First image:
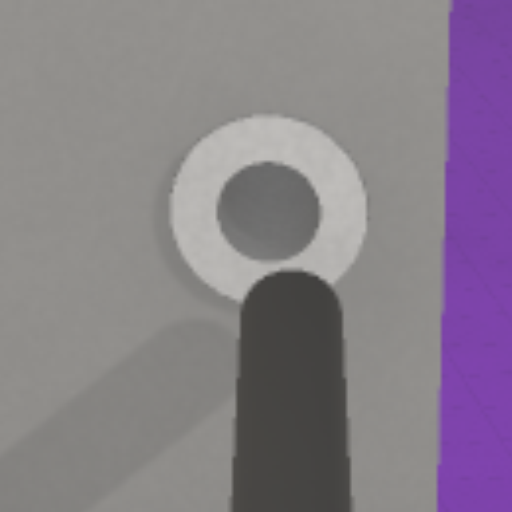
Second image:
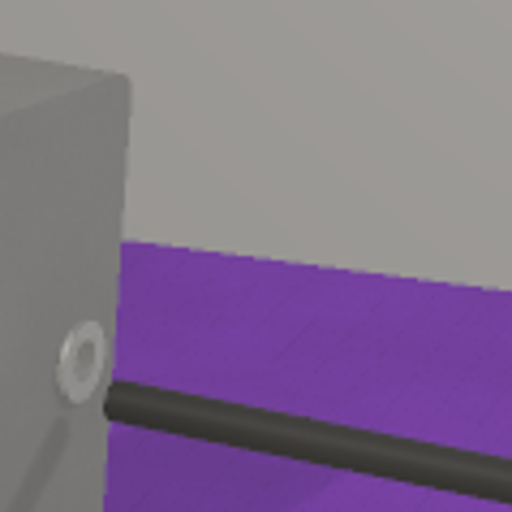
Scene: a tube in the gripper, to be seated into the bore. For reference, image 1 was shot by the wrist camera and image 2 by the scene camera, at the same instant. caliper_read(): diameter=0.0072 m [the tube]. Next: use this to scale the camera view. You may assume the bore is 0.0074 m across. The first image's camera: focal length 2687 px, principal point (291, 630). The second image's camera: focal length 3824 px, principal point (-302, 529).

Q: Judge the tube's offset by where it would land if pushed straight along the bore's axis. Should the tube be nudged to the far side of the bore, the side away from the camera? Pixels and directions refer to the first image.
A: No
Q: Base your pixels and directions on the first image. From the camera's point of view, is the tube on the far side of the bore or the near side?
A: The far side
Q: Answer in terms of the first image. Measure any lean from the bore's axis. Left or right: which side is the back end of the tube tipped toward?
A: Right
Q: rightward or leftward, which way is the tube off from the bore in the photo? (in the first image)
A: rightward
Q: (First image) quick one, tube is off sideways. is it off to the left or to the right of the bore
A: to the right
